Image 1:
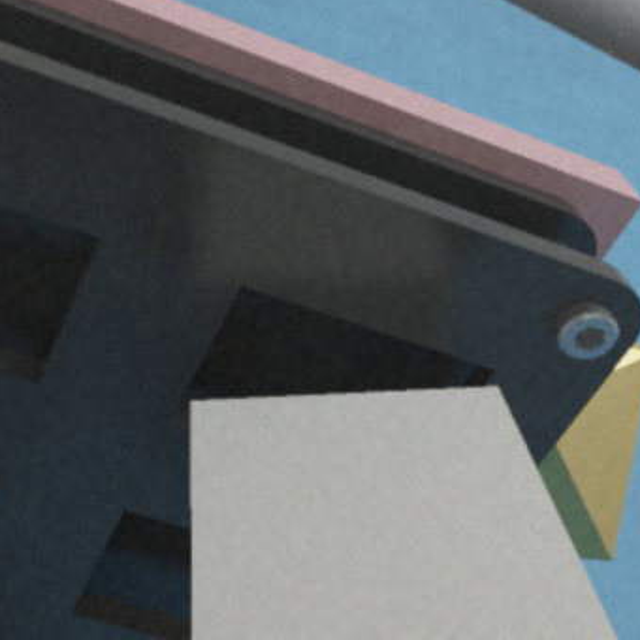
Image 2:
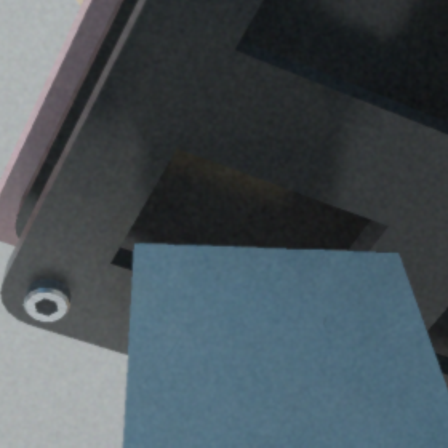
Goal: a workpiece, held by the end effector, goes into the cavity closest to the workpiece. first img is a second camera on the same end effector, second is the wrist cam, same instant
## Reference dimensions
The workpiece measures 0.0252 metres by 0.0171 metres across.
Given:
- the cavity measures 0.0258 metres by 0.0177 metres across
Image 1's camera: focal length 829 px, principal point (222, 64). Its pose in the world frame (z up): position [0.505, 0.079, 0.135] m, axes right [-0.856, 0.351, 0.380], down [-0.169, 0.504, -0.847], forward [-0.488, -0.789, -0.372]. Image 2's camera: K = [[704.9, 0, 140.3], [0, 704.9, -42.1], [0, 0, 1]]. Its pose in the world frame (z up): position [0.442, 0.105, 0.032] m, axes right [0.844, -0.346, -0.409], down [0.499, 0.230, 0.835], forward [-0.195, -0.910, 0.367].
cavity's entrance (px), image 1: (330, 397)
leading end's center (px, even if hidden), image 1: (340, 465)
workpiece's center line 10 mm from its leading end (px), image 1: (363, 573)
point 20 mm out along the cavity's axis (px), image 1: (363, 608)
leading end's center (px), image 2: (257, 303)
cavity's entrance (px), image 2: (247, 245)
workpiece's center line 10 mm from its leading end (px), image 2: (270, 401)
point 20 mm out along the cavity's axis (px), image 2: (279, 425)
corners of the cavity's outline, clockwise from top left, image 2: (176, 148), (388, 226), (308, 329), (110, 263)
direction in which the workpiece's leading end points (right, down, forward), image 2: [0.04, -0.43, 0.90]
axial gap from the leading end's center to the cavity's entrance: 7.6 mm
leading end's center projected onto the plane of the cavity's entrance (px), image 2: (247, 245)
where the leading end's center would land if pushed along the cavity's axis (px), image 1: (330, 397)
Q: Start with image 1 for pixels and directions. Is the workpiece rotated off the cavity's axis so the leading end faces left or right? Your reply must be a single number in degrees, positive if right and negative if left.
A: -2
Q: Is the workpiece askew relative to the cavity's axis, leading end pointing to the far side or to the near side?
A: far side
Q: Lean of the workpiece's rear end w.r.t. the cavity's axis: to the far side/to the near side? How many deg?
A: 2° to the near side
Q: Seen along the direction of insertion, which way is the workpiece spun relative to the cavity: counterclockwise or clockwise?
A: It's spun counterclockwise.
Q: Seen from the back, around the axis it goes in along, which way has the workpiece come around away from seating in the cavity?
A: Counterclockwise
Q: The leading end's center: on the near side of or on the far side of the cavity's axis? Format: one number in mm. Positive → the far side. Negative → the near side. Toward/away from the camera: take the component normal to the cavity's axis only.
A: 0.0
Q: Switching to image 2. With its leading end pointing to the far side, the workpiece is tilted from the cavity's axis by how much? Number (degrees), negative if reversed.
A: -2
